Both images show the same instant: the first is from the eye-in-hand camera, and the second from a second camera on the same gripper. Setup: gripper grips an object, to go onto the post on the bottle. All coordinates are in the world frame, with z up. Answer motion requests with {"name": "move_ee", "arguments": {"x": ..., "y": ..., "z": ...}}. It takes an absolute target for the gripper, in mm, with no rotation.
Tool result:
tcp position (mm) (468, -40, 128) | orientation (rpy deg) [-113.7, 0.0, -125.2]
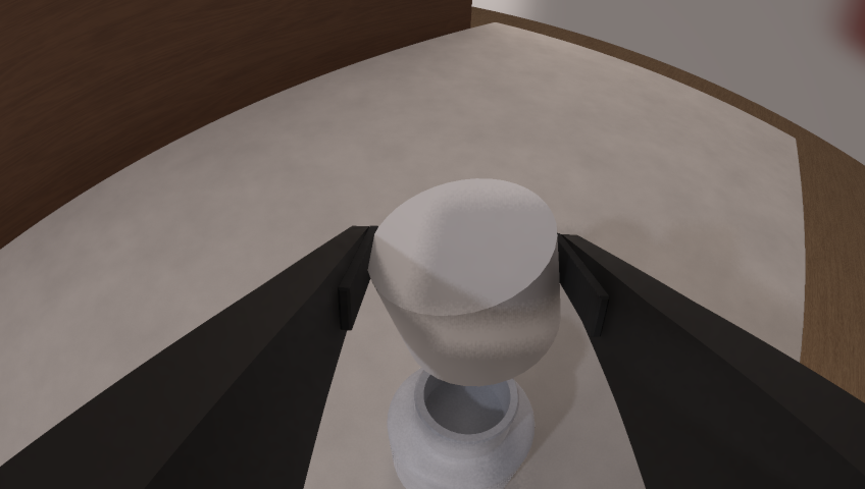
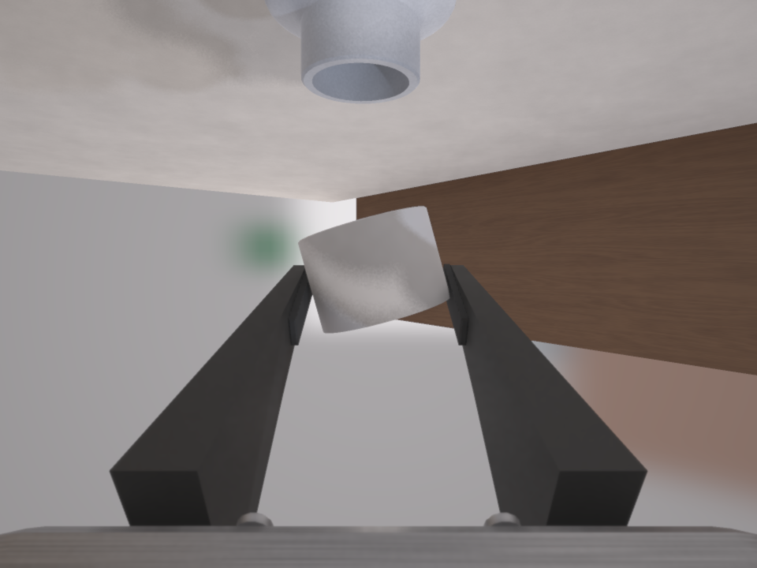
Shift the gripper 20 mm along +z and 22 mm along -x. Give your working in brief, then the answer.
Now at (468, -40, 128)
Move by (-22, 0, 20)
x: 468 - 22 = 446
y: -40 + 0 = -40
z: 128 + 20 = 148
=> {"name": "move_ee", "arguments": {"x": 446, "y": -40, "z": 148}}
